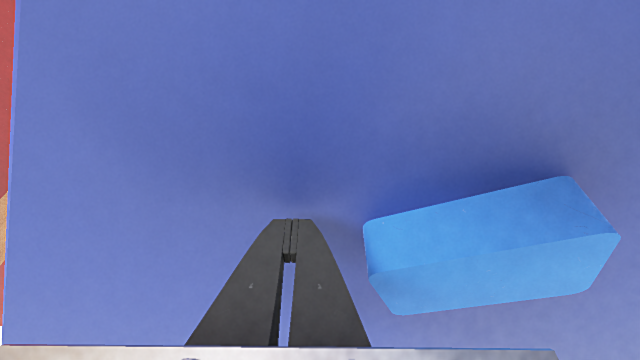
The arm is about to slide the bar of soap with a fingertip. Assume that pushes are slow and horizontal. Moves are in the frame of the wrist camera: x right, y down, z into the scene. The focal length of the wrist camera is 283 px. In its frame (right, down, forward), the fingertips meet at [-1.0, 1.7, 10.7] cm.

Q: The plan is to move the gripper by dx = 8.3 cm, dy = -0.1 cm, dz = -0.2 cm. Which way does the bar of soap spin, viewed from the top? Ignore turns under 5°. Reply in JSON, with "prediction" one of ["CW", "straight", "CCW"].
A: {"prediction": "CW"}

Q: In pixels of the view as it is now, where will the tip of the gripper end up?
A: [514, 222]
